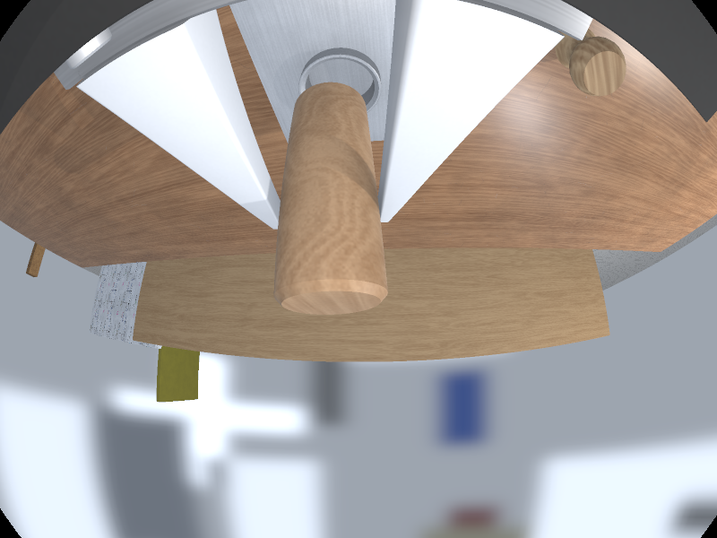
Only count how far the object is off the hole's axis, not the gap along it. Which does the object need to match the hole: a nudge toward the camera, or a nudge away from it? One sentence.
It needs a nudge away from the camera.
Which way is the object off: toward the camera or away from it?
Toward the camera, 4.9 mm.
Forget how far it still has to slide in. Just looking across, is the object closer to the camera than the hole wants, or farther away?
closer
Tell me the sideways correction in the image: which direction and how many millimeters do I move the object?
Right, 3.2 mm
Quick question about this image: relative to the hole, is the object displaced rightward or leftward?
It's displaced leftward.
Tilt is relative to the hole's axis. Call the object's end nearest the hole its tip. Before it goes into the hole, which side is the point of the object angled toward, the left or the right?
It's angled toward the left.
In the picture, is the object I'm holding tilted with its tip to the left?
Yes
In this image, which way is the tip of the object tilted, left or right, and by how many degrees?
Left, 3.5 degrees
